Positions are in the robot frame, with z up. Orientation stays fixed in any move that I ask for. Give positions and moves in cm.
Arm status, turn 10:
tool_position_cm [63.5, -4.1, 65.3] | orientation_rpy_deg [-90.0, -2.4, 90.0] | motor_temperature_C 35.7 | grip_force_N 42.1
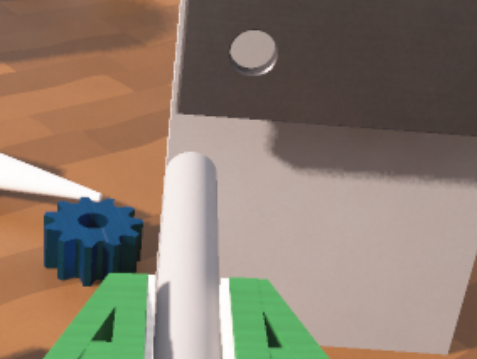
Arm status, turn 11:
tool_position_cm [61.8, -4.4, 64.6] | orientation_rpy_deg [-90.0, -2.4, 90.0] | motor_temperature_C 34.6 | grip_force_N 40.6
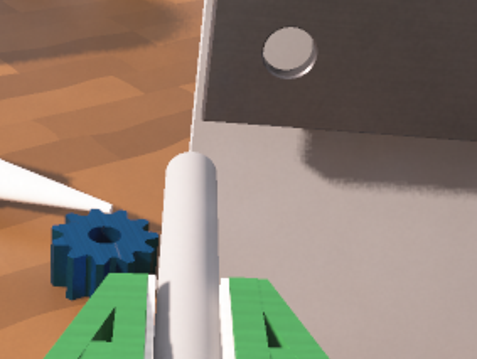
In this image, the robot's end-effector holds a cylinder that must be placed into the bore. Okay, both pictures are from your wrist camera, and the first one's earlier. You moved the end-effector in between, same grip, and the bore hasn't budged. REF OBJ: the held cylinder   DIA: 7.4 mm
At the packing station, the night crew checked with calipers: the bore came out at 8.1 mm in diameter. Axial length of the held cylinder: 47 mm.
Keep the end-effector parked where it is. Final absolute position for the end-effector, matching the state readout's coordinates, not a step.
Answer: [61.8, -4.4, 64.6]
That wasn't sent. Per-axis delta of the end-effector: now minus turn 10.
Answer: [-1.7, -0.3, -0.7]
